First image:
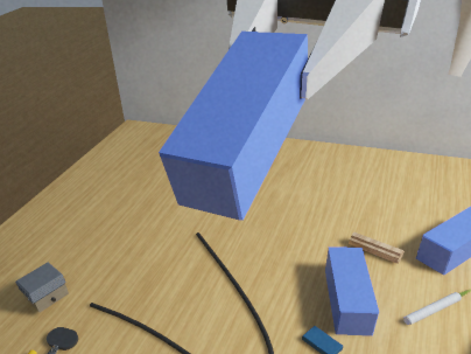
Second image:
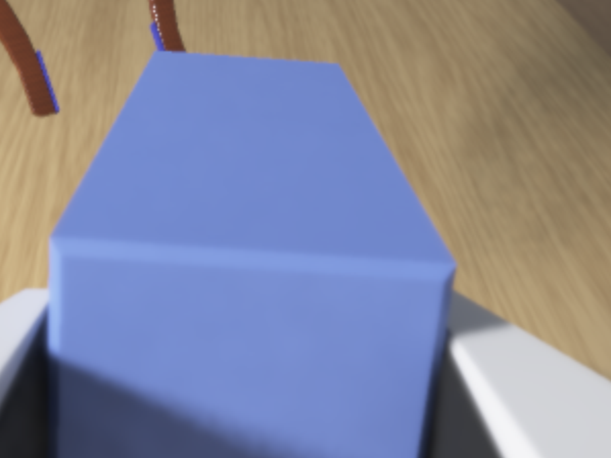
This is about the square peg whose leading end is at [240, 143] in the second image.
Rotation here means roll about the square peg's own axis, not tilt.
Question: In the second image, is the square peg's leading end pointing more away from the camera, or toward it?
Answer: Away
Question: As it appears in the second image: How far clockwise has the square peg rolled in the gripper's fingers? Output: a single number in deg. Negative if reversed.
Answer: 4
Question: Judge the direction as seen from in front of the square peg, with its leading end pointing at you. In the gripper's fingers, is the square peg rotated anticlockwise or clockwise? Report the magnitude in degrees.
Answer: 4° anticlockwise
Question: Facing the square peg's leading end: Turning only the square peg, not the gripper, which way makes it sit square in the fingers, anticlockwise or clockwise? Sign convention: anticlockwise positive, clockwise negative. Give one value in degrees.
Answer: -4
